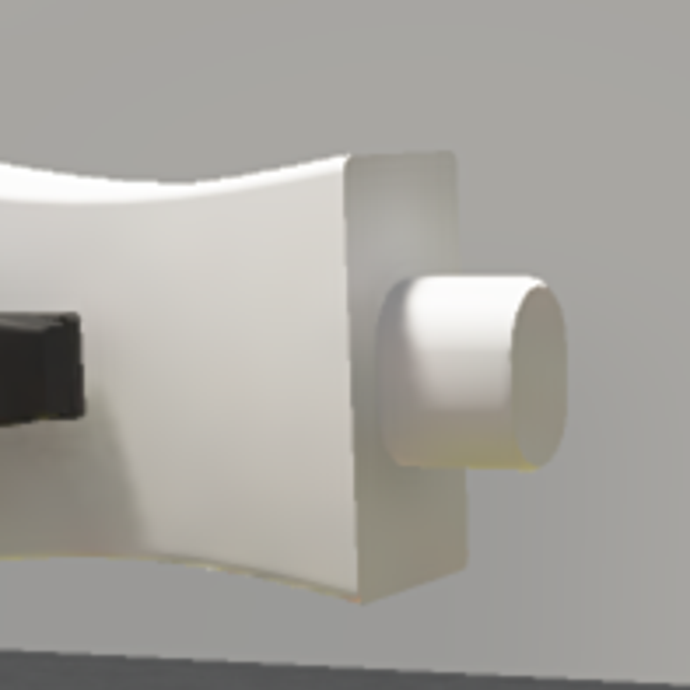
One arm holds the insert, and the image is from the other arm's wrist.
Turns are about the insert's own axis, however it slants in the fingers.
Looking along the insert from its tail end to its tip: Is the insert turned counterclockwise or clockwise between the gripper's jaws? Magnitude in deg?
0°
